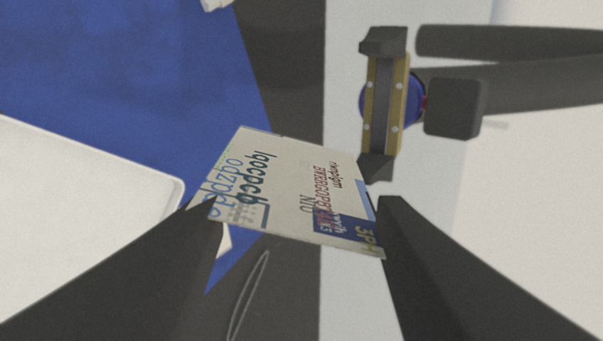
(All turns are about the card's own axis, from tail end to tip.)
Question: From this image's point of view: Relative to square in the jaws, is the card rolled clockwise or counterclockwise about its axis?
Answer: Clockwise

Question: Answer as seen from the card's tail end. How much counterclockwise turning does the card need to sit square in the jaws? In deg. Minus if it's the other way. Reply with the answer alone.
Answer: 14

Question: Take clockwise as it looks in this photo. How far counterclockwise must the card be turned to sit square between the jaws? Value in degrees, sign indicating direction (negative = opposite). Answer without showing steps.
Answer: 14
